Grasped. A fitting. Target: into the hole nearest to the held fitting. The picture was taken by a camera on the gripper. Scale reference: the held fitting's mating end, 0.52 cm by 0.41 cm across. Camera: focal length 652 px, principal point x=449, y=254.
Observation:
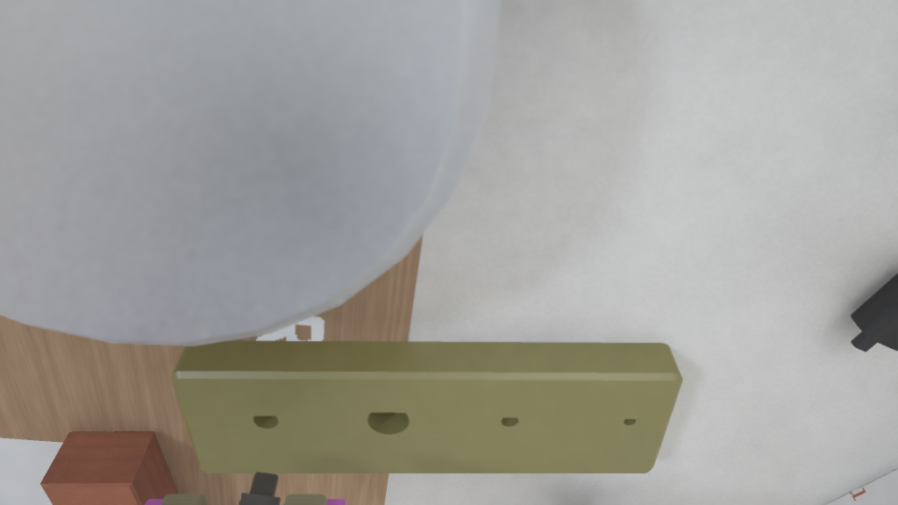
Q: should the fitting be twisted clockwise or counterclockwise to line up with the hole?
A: counterclockwise

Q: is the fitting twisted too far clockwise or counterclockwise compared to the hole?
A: clockwise

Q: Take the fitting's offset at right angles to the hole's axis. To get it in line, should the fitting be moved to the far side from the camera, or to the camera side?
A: To the camera side, 3.6 mm.

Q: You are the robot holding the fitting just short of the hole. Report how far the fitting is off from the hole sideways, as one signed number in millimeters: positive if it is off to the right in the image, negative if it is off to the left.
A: +3.0 mm
